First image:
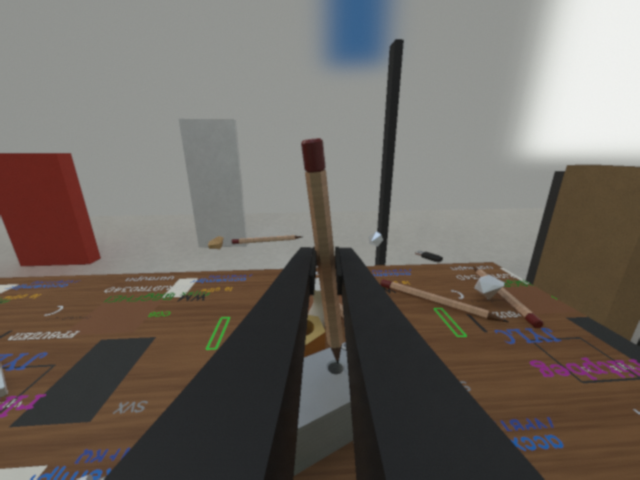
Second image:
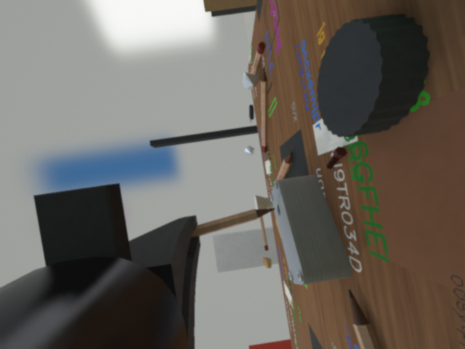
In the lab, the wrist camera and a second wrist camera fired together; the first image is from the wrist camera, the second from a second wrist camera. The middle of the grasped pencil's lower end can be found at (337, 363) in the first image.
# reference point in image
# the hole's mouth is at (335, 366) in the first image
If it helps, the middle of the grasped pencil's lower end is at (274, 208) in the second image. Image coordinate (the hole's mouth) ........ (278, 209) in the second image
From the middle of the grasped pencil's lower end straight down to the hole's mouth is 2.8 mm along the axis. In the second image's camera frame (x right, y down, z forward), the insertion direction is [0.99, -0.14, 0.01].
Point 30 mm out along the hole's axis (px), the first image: (336, 326)
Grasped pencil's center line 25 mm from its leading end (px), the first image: (334, 333)
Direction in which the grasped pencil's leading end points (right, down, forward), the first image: [0.11, 0.91, 0.41]
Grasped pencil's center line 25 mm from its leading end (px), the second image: (248, 216)
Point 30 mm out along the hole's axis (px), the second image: (244, 214)
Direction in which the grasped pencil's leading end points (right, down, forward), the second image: [0.96, -0.25, 0.11]
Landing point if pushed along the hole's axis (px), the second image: (277, 208)
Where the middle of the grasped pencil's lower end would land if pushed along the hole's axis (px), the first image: (337, 367)

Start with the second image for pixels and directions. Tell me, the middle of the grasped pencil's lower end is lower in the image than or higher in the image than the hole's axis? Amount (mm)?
1.3 mm higher

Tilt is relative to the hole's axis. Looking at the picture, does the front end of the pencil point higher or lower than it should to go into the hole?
higher

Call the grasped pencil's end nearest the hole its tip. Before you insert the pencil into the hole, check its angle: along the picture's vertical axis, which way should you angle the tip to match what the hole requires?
Down

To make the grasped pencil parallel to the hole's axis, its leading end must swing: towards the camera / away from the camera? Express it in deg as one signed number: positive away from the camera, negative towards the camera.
-4

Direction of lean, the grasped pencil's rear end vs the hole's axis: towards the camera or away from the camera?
Towards
